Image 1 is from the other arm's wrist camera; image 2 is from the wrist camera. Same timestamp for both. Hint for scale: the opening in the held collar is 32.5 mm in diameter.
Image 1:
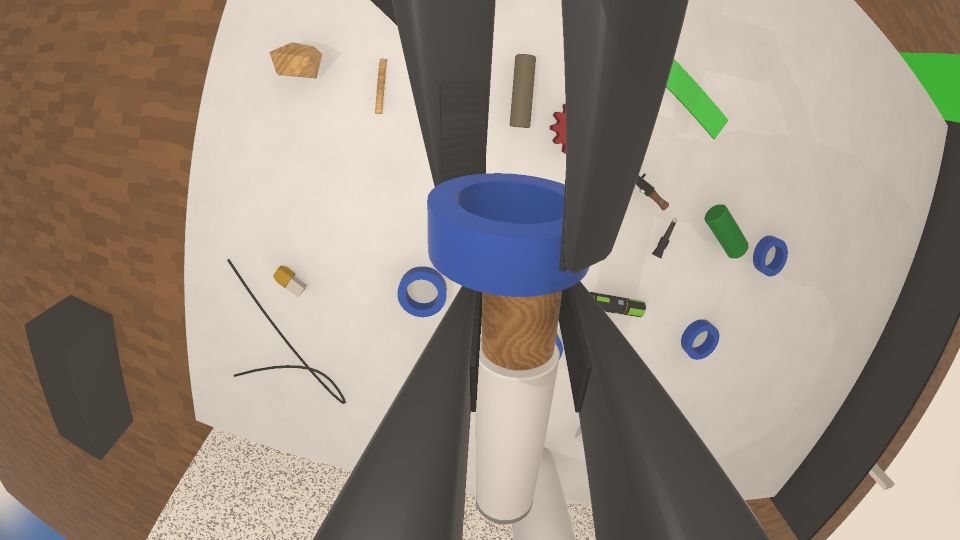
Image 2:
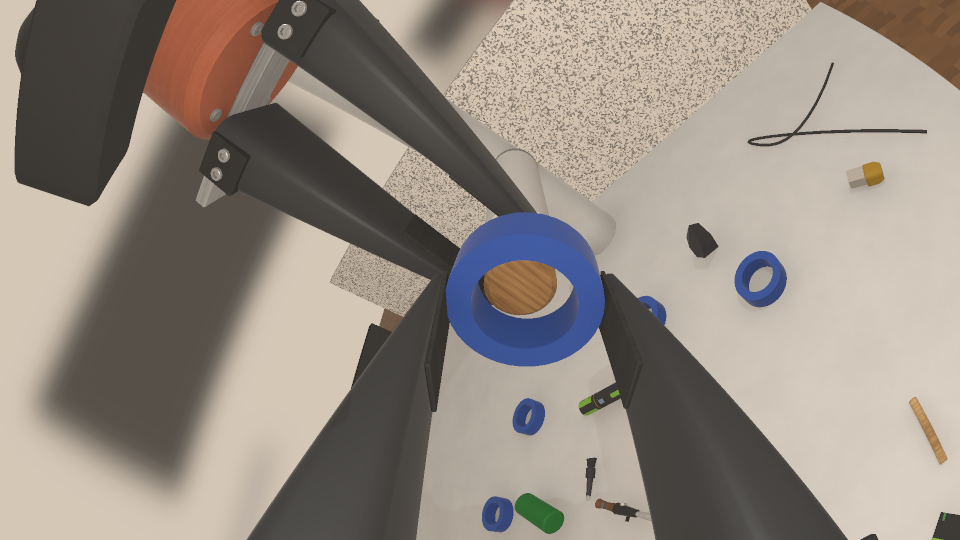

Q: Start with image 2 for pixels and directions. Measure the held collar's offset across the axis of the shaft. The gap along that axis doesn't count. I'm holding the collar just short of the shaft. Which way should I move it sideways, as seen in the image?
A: Left.

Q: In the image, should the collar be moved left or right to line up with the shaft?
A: Left

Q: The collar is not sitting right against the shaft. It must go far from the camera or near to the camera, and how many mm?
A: Far from the camera, by 4.5 mm.

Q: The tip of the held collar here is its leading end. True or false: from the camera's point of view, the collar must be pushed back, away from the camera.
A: True

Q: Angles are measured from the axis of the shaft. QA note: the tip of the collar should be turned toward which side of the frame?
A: Left

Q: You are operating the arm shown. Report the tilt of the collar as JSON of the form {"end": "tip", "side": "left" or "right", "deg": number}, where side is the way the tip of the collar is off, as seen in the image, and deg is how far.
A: {"end": "tip", "side": "right", "deg": 4}

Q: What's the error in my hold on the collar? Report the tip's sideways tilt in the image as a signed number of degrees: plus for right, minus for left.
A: 4°
